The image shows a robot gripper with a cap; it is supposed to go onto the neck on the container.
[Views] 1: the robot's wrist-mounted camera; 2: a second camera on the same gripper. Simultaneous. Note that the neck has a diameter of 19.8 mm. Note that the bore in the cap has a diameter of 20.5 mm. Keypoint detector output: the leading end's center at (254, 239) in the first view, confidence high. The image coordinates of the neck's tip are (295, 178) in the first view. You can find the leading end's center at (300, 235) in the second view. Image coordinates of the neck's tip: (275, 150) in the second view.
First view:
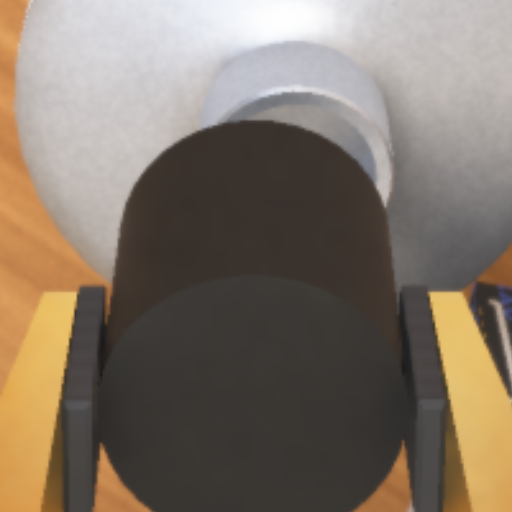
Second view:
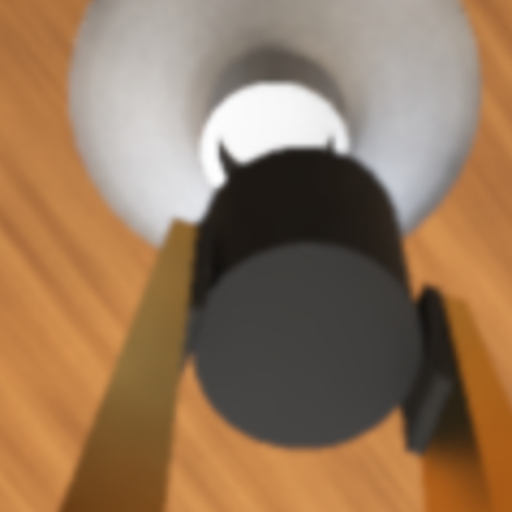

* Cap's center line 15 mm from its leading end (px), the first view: (253, 336)
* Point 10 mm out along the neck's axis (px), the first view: (298, 230)
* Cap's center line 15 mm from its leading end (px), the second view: (304, 298)
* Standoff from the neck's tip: 16.1 mm
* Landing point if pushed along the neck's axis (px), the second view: (299, 175)
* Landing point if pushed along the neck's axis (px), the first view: (254, 155)
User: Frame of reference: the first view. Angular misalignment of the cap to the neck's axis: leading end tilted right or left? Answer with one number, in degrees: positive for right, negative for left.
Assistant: 0
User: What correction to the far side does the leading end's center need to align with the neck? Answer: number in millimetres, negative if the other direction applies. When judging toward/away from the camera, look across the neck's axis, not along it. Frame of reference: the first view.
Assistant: 2.7
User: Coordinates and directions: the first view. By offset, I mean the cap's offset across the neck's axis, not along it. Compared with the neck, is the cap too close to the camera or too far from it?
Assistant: Too close
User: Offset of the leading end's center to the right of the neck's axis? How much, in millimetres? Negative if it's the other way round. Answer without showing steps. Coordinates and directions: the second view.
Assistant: 3.1
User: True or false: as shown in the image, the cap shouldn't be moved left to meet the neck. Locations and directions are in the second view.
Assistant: False
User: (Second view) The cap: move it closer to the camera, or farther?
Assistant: Closer
